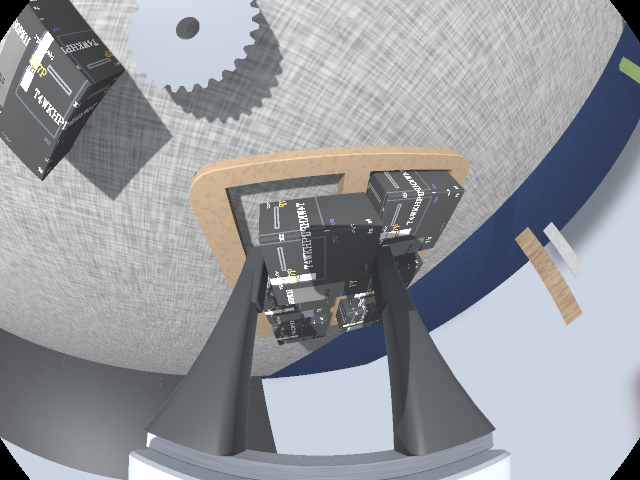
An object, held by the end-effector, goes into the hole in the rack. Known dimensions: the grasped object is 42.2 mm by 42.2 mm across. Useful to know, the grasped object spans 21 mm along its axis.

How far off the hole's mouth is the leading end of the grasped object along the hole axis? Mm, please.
4.3 mm
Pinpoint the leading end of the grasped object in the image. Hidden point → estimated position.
(314, 235)
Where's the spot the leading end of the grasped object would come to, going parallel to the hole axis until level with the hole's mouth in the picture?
(312, 228)
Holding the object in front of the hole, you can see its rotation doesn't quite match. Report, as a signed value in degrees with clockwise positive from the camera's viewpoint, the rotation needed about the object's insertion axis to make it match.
+2 degrees
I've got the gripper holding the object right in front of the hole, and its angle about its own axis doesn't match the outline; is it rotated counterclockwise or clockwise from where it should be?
It's rotated 2° counterclockwise from where it should be.
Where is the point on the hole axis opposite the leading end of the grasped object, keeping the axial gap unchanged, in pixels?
(290, 229)
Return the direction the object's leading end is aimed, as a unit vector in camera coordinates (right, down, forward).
[-0.18, -0.69, 0.70]
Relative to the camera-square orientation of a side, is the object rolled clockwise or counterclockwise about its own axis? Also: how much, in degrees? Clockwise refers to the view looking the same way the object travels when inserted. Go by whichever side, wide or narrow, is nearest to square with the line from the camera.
clockwise, 8°
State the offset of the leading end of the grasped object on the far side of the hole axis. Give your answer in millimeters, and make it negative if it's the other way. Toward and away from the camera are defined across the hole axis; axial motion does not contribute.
+7.6
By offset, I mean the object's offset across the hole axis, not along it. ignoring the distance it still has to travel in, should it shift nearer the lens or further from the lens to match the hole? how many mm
nearer the lens, 7.6 mm
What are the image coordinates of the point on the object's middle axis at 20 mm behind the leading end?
(322, 269)
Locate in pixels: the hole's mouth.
(289, 222)
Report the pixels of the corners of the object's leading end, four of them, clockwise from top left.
(261, 203), (362, 192), (354, 258), (276, 269)
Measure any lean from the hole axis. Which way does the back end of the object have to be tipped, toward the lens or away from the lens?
Away from the lens
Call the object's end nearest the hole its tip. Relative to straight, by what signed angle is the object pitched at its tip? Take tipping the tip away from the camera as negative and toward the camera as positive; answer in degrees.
-6°
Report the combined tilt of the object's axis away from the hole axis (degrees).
7°
